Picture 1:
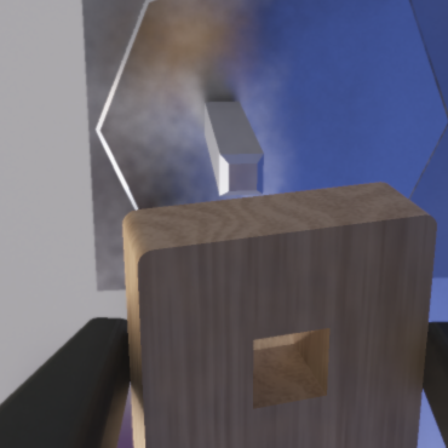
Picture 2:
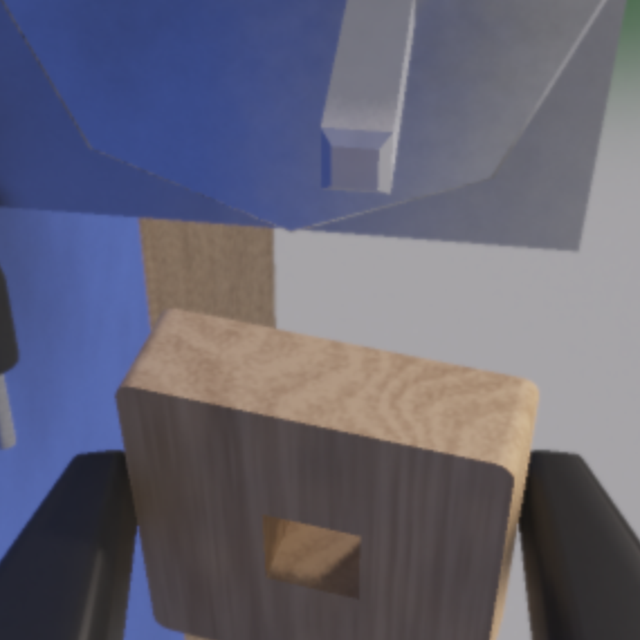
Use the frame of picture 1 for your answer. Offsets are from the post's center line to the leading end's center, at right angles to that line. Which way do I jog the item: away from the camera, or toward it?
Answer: away
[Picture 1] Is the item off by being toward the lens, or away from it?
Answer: Toward the lens, 1.1 mm.
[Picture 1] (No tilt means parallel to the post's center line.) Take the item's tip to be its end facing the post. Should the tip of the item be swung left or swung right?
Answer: It should be swung right.
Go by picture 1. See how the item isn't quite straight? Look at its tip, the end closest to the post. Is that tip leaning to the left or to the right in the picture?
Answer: Left
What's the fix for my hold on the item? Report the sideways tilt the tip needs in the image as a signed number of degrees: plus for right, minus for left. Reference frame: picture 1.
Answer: 10°
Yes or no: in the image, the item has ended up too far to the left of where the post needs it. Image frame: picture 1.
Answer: Yes
